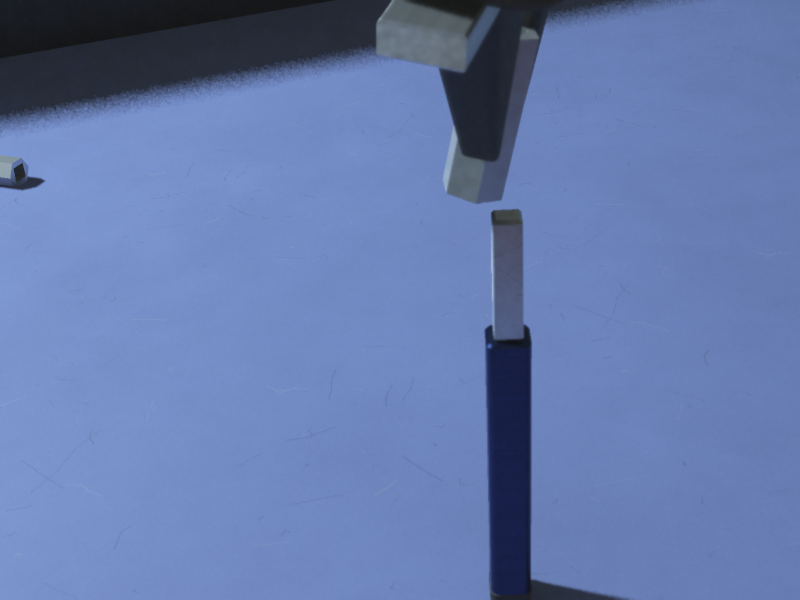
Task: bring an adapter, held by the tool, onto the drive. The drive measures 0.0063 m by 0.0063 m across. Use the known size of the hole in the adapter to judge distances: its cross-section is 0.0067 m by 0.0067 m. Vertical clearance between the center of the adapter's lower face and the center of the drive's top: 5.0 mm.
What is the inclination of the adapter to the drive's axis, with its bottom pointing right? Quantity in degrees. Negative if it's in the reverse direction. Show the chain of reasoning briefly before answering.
Bottom at (471, 190)
10 mm back along its center line: (481, 145)
If it were straight, that would be at (470, 145)
The difference has a component of 10.9 px right
At about 4.99 px/mm, that's 10.9 / 4.99 = 2.2 mm
Its top leans asin(2.2 / 10) = 13° that way, so its bottom points left
Answer: -13

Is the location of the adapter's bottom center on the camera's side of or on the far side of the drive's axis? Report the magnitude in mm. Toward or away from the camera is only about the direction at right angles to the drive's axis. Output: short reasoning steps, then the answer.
Bottom at (471, 190), drive at (506, 214)
Gap along the axis ≈ 5.0 mm
Pushed straight on, it lands at (472, 212)
Its miss has a component of 2.8 px away from the camera
Scale that way ≈ 2.17 px/mm
Offset = 2.8 / 2.17 = 1.3 mm
Answer: Far side, 1.3 mm

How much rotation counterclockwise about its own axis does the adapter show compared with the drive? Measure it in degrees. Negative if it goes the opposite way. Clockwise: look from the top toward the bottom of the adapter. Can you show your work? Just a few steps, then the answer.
Across its bottom, its midline runs from (444, 181) to (499, 200)
Matched to the drive, that would run from (441, 185) to (501, 195)
So it's rolled about 25° clockwise
Answer: -25

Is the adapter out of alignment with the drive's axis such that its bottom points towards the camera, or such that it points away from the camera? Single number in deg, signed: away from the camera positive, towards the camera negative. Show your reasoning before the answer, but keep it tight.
Bottom at (471, 190)
10 mm back along its center line: (481, 145)
If it were straight, that would be at (470, 145)
The difference has a component of 0.5 px away from the camera
At about 1.98 px/mm, that's 0.5 / 1.98 = 0.3 mm
Its top leans asin(0.3 / 10) = 2° that way, so its bottom points towards the camera
Answer: -2

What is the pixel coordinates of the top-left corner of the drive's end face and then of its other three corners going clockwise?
(493, 209), (518, 208), (520, 219), (494, 220)

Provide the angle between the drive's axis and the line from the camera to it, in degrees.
63°

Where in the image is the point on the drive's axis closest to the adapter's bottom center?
(506, 192)
